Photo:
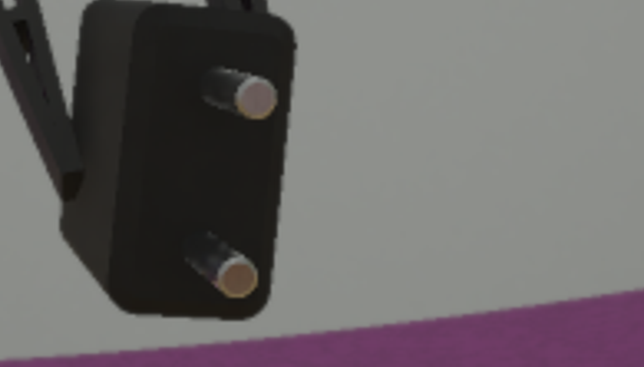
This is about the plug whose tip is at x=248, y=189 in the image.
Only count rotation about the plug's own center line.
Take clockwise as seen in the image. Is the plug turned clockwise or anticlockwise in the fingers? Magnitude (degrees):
17° clockwise
